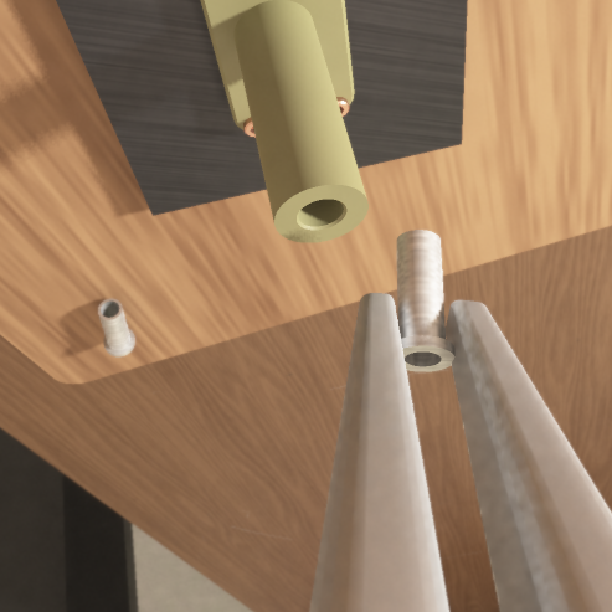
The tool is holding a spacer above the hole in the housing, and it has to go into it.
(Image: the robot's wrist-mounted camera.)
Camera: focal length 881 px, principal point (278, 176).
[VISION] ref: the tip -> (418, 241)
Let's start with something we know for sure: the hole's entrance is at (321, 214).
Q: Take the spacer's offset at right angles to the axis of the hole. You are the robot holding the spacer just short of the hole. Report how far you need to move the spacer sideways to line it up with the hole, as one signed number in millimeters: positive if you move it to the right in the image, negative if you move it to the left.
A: -17 mm
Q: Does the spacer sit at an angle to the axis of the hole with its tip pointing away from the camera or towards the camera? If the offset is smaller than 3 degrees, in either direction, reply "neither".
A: neither
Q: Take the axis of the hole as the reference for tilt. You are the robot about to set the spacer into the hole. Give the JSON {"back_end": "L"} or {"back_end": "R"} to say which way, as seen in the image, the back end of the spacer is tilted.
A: {"back_end": "L"}
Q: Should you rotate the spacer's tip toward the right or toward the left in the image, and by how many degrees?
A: Toward the left, 14.0°
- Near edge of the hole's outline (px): (316, 202)
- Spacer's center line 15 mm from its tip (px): (420, 309)
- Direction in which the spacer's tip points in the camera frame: [0.06, -0.82, 0.57]
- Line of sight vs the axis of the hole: 55.3 degrees
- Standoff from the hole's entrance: 11 mm
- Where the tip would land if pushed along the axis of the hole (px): (404, 198)
